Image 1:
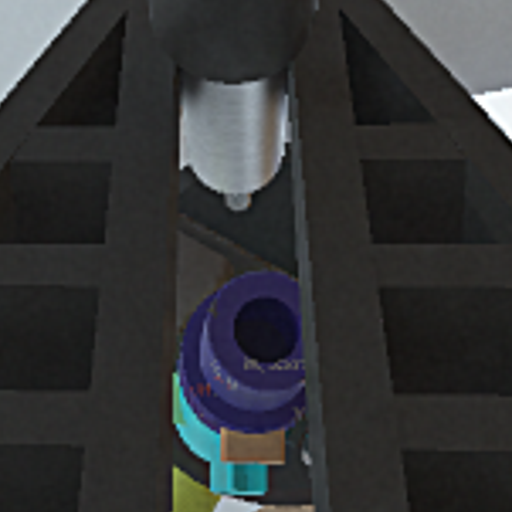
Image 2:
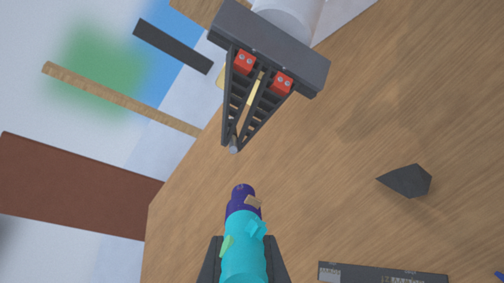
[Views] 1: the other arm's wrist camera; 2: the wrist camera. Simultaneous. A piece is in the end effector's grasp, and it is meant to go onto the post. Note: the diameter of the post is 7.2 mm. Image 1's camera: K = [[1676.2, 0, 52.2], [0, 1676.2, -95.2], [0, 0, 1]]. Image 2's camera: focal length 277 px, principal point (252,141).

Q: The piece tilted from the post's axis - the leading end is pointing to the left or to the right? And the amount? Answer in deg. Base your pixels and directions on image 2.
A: right, 3 degrees
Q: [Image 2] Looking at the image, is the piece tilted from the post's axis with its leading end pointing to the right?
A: yes
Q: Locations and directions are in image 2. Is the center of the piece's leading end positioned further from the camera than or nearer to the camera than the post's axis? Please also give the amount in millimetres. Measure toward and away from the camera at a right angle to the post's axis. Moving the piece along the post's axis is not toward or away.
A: 0 mm
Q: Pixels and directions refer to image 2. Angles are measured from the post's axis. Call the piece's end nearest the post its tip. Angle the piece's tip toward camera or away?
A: toward
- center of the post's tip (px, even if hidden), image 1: (235,149)
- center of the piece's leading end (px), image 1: (266,329)
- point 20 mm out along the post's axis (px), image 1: (236,212)
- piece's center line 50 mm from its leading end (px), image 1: (236,392)
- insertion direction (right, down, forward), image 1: [-0.10, -0.40, -0.91]
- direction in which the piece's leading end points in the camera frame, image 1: [-0.03, -0.41, -0.91]
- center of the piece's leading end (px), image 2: (243,194)
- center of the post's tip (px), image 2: (233,150)
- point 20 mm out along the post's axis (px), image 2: (234,160)
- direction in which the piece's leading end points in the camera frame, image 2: [-0.03, -0.30, 0.95]
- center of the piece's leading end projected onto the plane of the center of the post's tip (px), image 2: (237,150)
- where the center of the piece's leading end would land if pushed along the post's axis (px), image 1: (276,170)
